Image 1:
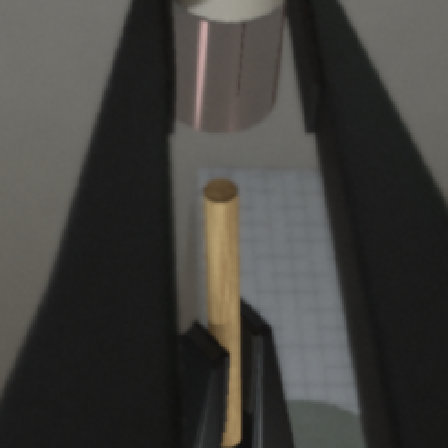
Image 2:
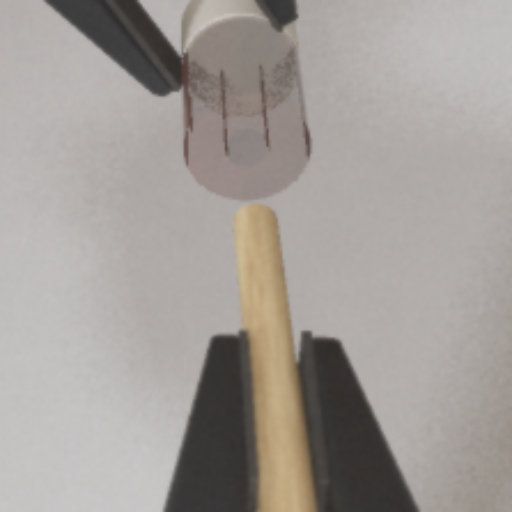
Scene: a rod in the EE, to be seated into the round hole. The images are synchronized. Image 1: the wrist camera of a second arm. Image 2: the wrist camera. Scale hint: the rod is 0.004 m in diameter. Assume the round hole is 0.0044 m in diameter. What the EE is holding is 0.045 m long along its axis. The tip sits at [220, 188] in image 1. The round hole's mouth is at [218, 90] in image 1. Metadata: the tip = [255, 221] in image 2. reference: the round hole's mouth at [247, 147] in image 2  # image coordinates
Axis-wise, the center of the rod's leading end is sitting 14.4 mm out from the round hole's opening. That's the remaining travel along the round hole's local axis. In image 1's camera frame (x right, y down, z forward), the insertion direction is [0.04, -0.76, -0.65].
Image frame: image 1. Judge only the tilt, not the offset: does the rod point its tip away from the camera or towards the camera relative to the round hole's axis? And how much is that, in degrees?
away, 5°
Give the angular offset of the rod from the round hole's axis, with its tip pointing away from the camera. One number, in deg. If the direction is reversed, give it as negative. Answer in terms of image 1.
5
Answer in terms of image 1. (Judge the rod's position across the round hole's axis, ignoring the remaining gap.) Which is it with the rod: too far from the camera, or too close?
Too close to the camera, 1 mm.
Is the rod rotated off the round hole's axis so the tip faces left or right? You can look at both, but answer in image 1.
left
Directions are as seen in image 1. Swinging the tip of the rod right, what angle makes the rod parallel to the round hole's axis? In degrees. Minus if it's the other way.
5
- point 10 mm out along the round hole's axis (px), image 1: [213, 154]
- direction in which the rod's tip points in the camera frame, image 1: [-0.03, -0.82, -0.58]
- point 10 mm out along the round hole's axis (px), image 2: [251, 207]
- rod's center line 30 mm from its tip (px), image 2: [277, 419]
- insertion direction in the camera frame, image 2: [-0.05, -0.62, 0.79]
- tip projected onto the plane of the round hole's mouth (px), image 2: [248, 134]
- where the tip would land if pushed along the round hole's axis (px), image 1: [227, 99]
